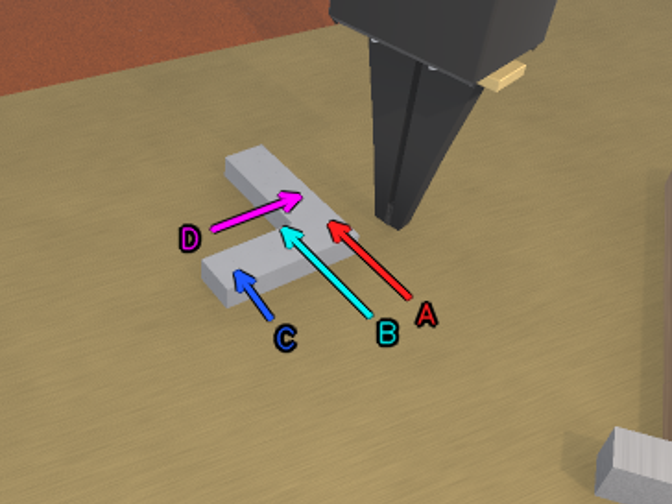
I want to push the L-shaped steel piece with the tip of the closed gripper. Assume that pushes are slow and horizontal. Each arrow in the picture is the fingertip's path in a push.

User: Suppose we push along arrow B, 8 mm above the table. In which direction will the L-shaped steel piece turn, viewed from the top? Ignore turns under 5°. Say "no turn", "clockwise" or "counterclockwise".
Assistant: no turn
